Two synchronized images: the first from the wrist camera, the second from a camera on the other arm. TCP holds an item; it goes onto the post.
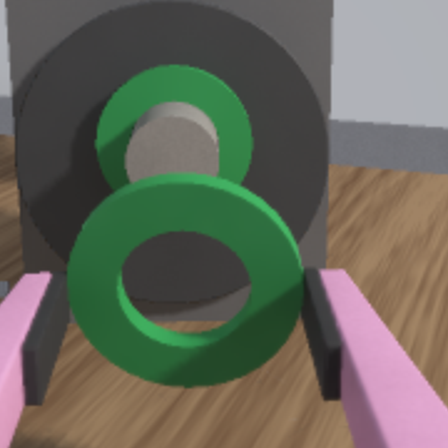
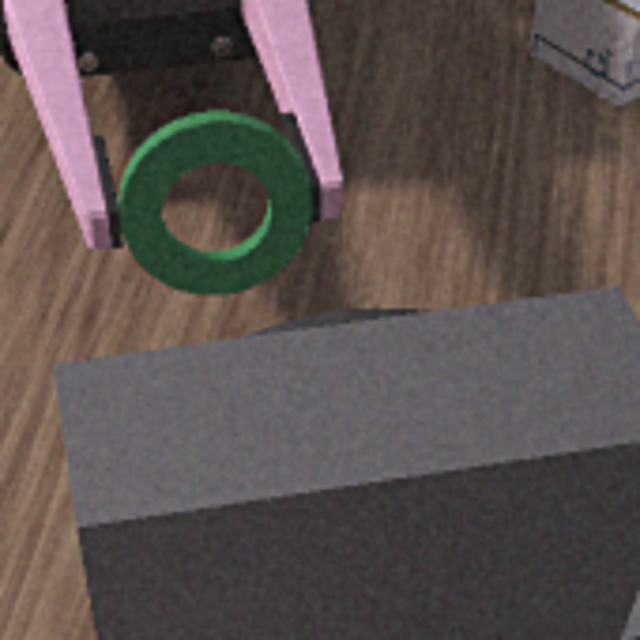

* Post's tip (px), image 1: (172, 162)
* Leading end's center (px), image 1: (186, 277)
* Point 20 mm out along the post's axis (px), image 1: (169, 188)
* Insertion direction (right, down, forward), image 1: [-0.03, -0.25, 0.97]
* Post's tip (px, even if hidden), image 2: (296, 387)
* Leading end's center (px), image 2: (217, 213)
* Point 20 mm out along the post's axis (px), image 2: (272, 309)
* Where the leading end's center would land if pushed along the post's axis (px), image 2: (273, 410)
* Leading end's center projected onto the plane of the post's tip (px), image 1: (190, 182)
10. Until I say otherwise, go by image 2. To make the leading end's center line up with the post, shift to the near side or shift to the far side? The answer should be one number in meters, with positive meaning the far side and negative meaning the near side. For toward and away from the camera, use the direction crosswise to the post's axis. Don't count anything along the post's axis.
-0.0038
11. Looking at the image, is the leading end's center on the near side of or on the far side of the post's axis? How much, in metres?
0.0038 m to the far side
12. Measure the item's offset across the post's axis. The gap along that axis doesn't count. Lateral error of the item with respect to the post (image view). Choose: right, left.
Left
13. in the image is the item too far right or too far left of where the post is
too far left
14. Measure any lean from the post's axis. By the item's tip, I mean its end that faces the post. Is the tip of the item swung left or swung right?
It's swung left.
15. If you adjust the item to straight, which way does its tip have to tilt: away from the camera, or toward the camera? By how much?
Away from the camera, 9 degrees
